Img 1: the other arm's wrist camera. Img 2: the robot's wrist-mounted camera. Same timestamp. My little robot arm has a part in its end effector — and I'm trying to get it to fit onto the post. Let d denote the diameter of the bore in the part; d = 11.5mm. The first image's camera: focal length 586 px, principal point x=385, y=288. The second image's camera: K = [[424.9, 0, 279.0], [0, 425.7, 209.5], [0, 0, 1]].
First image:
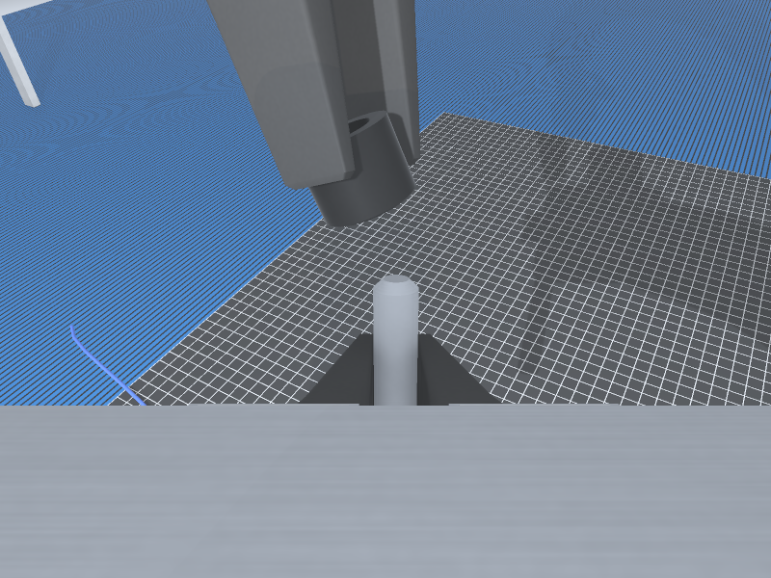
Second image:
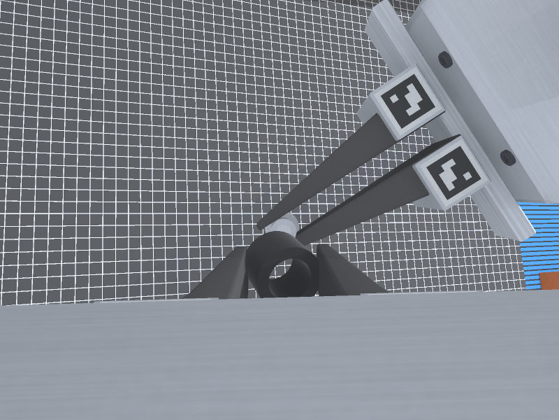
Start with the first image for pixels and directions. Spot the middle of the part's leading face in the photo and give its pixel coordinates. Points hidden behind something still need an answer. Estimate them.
x=370, y=203
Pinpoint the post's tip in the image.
x=396, y=278
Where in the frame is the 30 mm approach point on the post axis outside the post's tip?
x=397, y=98
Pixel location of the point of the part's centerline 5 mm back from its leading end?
x=359, y=178
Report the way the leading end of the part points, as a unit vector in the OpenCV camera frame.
[0.38, 0.83, 0.41]
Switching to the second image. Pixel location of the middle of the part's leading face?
x=273, y=260
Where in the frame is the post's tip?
x=283, y=231
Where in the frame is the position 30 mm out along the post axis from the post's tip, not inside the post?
x=286, y=238
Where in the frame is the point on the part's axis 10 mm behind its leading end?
x=285, y=274
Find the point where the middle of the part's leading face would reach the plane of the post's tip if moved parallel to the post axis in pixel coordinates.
x=273, y=255
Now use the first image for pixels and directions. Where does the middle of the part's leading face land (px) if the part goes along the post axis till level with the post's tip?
x=371, y=267
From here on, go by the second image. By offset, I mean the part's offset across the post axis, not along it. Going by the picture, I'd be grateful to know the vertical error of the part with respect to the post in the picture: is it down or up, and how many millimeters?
Down, 7.4 mm
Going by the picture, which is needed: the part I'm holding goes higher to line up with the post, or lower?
higher
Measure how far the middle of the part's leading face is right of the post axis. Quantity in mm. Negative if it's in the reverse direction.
-3.2
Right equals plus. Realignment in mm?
3.2 mm
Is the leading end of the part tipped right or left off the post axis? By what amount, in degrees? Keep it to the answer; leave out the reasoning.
18 deg left
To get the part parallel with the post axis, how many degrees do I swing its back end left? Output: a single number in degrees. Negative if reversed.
18
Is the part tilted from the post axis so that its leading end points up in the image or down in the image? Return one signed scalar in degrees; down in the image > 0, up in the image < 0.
-15
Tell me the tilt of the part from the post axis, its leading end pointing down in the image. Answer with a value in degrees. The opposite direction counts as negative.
-15
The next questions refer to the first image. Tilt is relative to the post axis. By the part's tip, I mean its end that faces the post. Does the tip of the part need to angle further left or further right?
Further left
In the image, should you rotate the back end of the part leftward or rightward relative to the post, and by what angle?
Rightward, 23°
